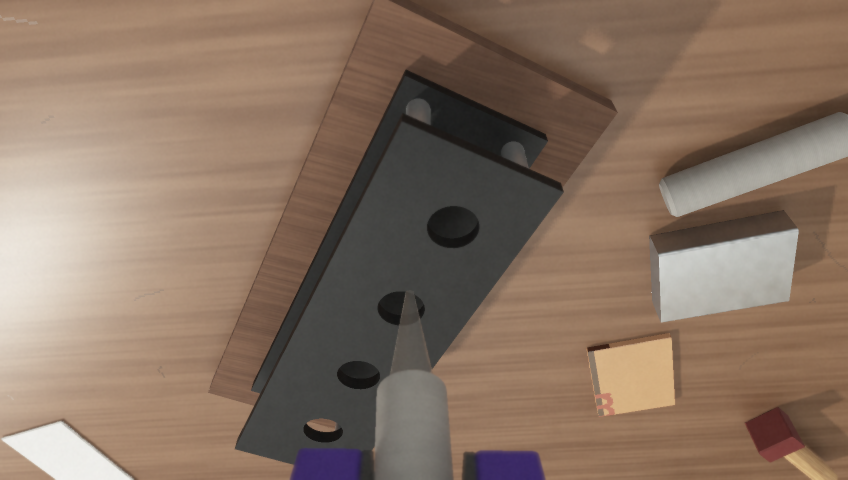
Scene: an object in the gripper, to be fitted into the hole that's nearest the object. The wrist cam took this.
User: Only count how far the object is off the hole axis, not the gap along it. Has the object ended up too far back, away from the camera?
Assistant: No
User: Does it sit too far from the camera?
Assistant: No.
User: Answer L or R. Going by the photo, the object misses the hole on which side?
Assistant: L
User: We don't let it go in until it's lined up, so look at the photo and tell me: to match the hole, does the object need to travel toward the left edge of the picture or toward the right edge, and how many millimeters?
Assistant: Toward the right edge, 8 mm
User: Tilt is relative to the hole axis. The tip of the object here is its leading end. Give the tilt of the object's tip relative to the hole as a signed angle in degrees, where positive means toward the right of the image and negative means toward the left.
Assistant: -2°
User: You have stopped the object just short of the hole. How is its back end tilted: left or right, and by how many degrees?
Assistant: Right, 2°
